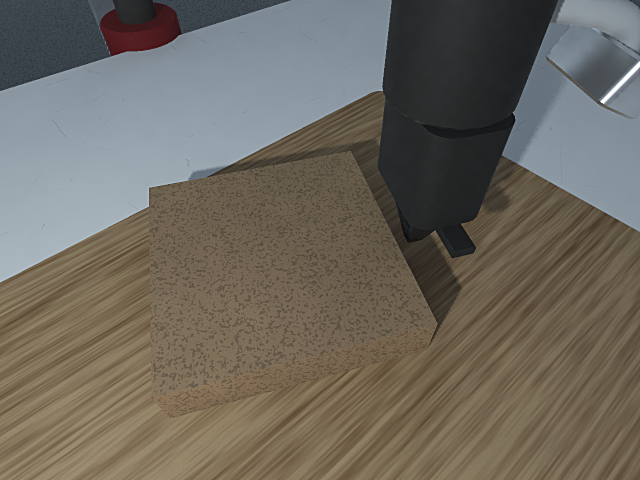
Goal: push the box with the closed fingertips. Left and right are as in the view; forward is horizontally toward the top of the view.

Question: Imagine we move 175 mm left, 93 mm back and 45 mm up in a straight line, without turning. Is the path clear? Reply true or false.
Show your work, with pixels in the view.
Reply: Path of the gripper's tip: [412, 237] to [83, 329]
Height above the table: 10 mm to 55 mm
After 13 mm, a finger hits the box at [392, 236].
Answer: false
